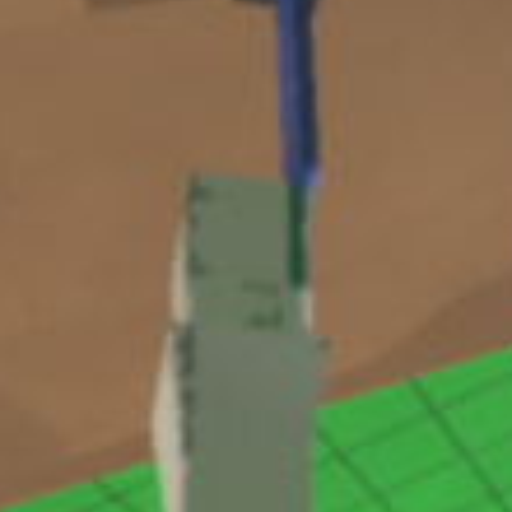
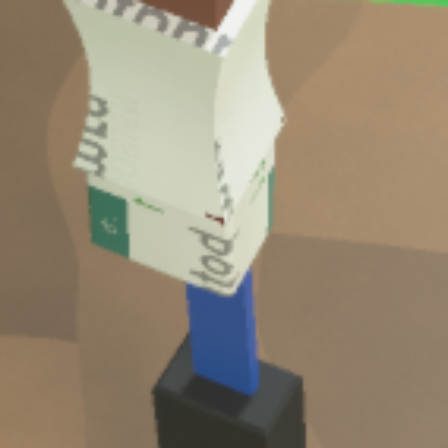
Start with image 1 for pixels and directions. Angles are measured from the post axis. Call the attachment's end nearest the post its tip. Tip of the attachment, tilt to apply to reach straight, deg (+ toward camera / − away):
-3°
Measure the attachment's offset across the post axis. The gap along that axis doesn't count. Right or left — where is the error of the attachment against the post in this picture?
Left
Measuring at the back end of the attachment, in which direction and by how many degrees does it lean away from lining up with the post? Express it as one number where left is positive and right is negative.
+2°
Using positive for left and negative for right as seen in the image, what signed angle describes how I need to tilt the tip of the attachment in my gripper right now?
2°
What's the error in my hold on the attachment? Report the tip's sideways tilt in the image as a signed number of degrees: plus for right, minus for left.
2°
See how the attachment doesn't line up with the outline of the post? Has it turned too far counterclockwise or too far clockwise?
counterclockwise
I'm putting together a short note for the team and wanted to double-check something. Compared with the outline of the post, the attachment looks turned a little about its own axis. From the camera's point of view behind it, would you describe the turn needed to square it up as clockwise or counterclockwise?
Clockwise
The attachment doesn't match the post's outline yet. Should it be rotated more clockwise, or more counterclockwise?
It should be rotated more clockwise.
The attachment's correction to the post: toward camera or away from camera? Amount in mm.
Away from camera, 1 mm.
